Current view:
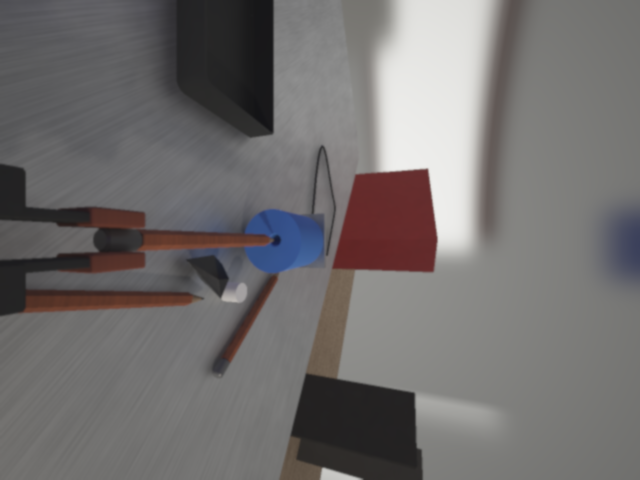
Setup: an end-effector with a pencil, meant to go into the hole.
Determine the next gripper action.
Shift the pencil 1.3 mm further from the camera. Then guide it straight in.
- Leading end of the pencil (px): [274, 240]
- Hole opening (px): [274, 240]
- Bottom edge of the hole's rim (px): [274, 245]
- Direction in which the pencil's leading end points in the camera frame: [0.31, 0.00, 0.95]
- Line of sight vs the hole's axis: 28.3 degrees
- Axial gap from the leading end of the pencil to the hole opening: 3.7 mm
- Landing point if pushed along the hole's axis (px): [276, 240]
